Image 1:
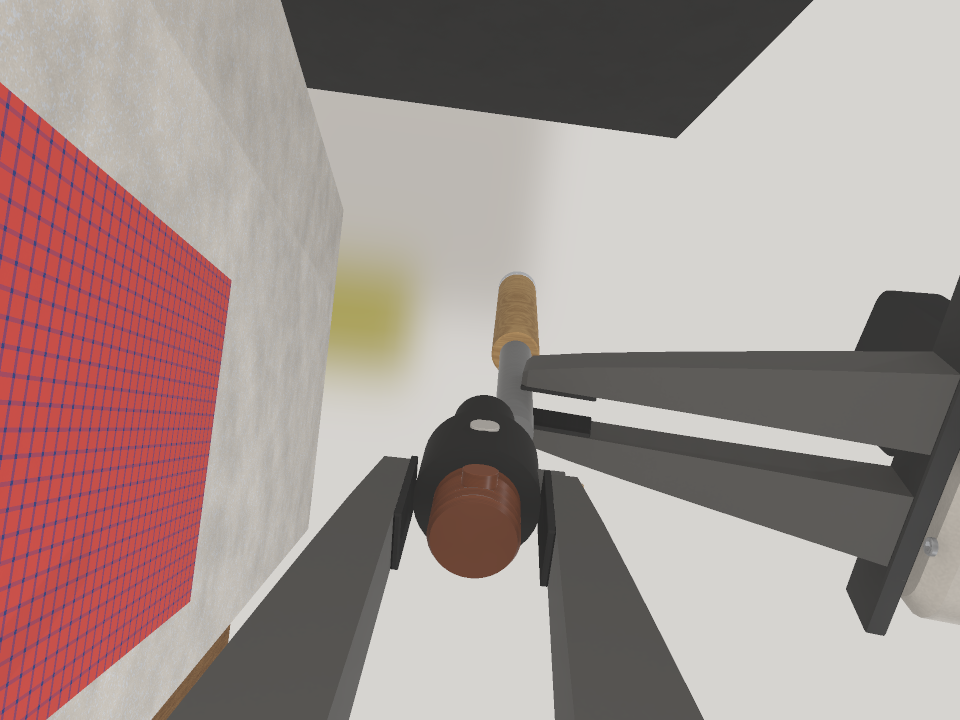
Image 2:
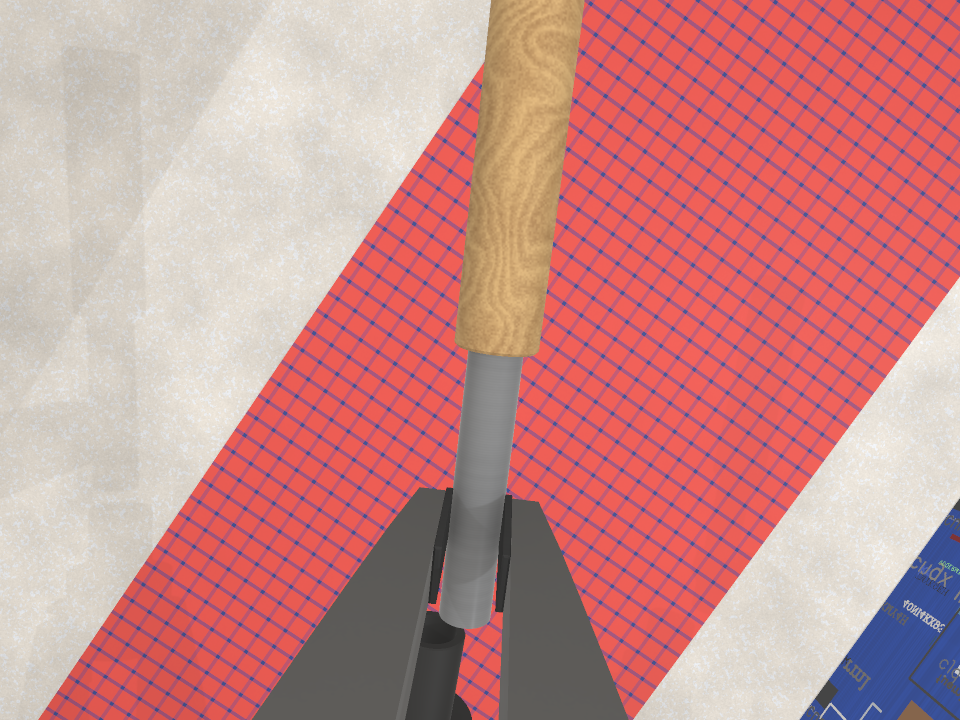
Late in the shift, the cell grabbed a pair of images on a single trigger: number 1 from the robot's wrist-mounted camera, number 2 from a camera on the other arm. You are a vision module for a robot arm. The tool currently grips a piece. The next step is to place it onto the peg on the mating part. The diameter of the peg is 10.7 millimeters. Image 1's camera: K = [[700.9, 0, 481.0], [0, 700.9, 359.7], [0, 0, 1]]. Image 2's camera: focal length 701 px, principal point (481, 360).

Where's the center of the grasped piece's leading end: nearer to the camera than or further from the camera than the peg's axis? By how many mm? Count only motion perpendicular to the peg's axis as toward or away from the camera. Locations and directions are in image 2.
further, 8.1 mm
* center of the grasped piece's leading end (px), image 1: (484, 422)
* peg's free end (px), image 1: (513, 433)
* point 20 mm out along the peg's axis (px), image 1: (512, 472)
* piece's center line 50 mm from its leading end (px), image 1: (473, 536)
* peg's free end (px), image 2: (464, 614)
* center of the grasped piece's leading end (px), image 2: (431, 628)
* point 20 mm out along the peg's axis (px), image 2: (454, 699)
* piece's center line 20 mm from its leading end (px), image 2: (418, 708)
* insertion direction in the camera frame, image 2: [0.11, -0.98, -0.18]
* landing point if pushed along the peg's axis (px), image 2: (435, 590)
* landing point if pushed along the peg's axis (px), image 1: (486, 406)
